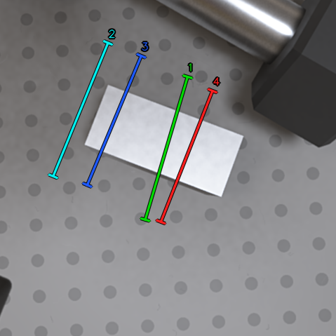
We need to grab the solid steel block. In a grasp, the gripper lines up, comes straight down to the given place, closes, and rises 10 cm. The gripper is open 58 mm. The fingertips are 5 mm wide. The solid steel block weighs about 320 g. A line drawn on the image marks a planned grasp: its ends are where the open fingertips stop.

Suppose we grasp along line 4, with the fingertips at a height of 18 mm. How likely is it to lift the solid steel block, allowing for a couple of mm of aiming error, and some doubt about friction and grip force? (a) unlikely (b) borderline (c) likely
c
